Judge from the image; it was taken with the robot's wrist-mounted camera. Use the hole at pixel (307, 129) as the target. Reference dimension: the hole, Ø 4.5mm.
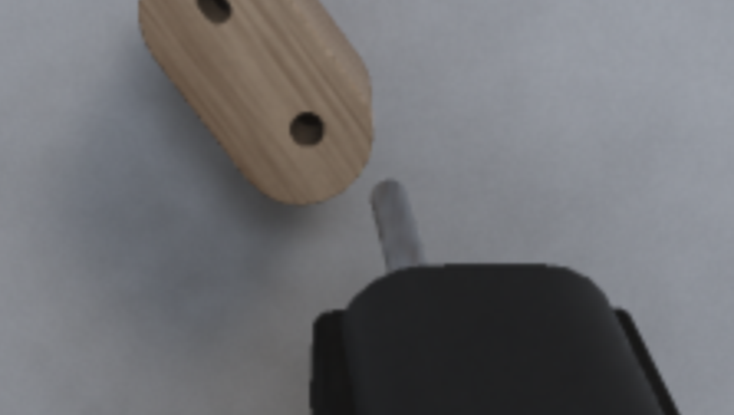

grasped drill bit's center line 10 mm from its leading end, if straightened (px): (389, 219)

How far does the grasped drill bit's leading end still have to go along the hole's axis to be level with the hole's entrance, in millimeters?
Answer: Hard to tell from nearly end-on: about 24 to 44 mm. A side view would help.
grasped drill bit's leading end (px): (388, 195)
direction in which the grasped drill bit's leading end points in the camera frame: [-0.01, -0.56, 0.83]

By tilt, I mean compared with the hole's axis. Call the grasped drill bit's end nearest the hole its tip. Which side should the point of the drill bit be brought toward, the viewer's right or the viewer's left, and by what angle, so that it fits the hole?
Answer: The viewer's right, 6°
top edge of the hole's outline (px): (307, 111)
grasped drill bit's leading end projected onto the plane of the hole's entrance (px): (383, 128)

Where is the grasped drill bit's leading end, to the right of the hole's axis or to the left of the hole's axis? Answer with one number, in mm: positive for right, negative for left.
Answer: 9.5

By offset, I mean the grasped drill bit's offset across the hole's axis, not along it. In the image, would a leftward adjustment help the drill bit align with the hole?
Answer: Yes

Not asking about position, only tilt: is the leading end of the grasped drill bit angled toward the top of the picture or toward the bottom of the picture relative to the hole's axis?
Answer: up
